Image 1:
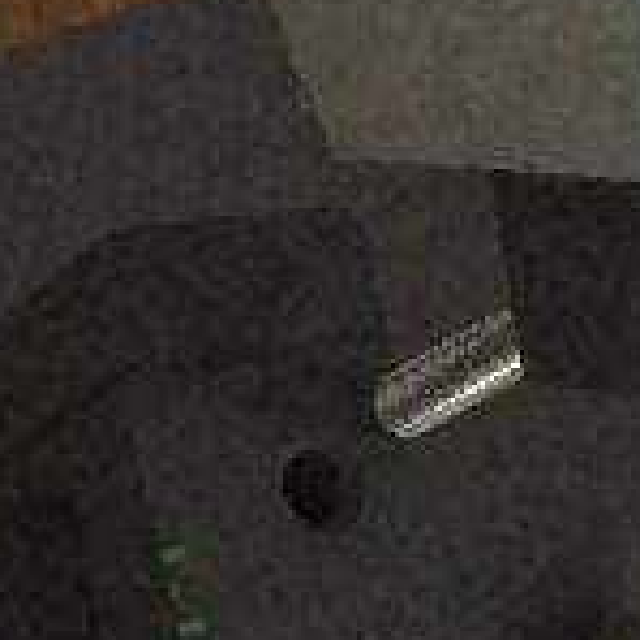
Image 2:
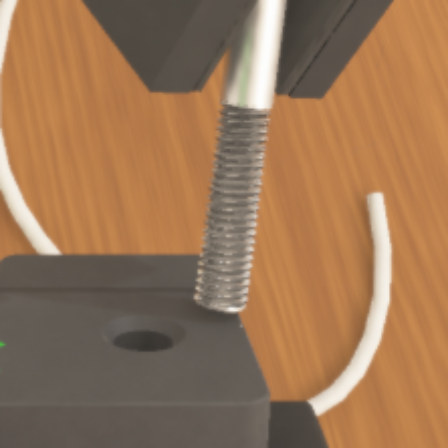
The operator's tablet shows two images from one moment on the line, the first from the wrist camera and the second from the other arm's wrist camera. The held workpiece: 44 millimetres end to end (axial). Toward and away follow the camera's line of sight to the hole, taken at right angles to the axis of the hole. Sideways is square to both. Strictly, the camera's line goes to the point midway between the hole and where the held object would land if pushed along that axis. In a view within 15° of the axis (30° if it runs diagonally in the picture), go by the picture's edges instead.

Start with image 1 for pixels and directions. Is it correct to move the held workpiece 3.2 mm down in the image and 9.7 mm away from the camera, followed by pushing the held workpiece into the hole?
No. That move goes the wrong way. Swing the held workpiece's back end 4° down in the image and 7° toward the camera, pivoting on its tip. Shift the held workpiece 3.2 mm down in the image and 9.7 mm toward the camera. Then guide it straight in.
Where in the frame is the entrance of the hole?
(323, 483)
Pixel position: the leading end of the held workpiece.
(397, 408)
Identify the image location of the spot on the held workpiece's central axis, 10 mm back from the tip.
(476, 364)
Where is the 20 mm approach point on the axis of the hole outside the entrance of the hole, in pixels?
(472, 416)
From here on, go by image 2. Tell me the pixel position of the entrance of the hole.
(143, 332)
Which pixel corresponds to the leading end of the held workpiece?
(220, 303)
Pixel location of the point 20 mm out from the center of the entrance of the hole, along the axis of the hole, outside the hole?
(147, 152)
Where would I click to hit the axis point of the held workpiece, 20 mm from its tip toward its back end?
(242, 128)
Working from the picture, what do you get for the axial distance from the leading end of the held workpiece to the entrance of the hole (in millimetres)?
1.2 mm
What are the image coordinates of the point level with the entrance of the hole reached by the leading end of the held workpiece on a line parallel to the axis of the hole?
(219, 313)
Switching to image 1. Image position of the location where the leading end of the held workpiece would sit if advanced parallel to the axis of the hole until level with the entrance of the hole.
(389, 411)
